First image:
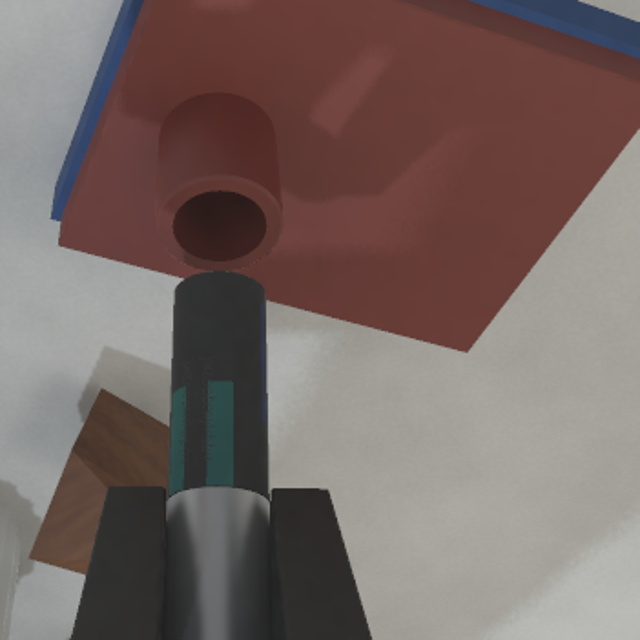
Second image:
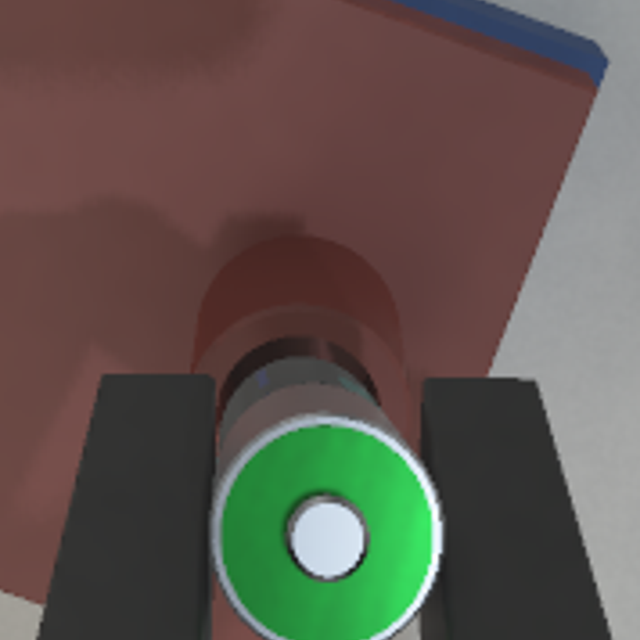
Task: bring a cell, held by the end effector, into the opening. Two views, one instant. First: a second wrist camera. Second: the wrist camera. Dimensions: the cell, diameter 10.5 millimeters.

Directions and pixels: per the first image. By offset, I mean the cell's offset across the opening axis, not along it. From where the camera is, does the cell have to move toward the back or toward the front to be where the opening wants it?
front
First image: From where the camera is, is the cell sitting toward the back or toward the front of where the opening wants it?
back
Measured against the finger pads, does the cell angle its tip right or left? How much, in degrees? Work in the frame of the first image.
0°
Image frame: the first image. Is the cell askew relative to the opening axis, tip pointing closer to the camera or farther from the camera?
Closer
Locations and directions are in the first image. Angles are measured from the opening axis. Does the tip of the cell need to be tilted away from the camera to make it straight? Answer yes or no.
yes
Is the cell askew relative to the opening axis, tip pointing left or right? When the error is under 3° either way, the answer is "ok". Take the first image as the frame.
ok
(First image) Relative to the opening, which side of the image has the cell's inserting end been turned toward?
Right
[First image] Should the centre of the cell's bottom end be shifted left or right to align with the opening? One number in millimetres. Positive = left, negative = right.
-0.2
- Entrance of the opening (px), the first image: (219, 226)
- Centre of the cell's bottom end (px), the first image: (219, 291)
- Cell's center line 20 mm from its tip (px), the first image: (218, 459)
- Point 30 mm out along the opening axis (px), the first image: (225, 427)
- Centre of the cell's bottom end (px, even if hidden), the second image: (301, 441)
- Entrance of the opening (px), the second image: (298, 416)
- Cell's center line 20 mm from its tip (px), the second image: (310, 475)
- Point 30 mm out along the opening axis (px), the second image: (300, 617)
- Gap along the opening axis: 9.1 mm
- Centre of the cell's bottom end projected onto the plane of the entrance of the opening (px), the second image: (300, 390)
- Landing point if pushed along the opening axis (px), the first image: (218, 238)
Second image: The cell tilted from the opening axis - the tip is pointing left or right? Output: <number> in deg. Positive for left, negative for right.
1
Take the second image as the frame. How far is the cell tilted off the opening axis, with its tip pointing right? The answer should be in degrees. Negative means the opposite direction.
-1
